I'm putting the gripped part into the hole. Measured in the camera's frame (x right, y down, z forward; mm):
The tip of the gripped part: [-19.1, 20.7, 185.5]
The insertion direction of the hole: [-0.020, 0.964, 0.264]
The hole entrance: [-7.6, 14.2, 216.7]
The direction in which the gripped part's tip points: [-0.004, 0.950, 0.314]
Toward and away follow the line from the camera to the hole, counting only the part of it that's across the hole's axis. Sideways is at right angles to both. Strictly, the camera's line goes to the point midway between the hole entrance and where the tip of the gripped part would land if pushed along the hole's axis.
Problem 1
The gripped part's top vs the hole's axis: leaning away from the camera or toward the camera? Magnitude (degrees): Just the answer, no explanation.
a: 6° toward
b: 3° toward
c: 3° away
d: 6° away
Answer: b

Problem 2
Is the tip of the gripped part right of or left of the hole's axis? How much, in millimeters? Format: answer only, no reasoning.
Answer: left, 13.5 mm

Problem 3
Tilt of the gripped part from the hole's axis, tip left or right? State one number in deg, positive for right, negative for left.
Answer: 1

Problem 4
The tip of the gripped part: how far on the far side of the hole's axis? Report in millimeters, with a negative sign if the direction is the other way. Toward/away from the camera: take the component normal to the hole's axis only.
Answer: -31.0
